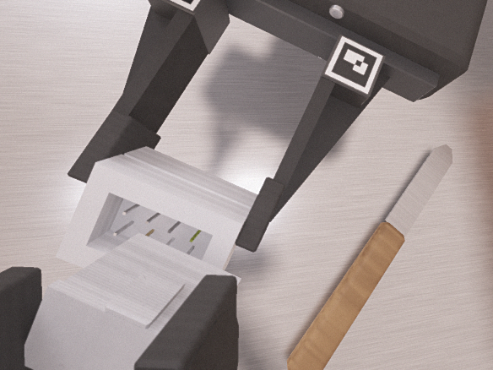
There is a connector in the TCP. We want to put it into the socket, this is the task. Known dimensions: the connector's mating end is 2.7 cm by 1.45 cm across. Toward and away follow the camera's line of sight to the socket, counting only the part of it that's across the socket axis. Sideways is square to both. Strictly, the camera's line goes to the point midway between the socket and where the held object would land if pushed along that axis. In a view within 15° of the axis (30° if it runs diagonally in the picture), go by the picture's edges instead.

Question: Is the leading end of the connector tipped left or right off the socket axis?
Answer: right
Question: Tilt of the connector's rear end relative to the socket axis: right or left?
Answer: left
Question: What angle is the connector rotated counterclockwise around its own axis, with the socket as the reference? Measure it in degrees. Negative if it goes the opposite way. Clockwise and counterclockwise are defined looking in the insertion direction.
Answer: 1
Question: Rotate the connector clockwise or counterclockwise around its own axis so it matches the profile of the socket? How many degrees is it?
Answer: clockwise, 1°
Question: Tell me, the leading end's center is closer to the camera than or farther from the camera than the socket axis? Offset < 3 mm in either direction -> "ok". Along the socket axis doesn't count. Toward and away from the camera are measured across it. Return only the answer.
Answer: ok
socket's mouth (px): (150, 240)
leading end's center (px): (179, 281)
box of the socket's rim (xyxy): [85, 192, 213, 286]
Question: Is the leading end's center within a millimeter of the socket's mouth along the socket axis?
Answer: no
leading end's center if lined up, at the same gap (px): (140, 248)
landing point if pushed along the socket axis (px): (187, 271)
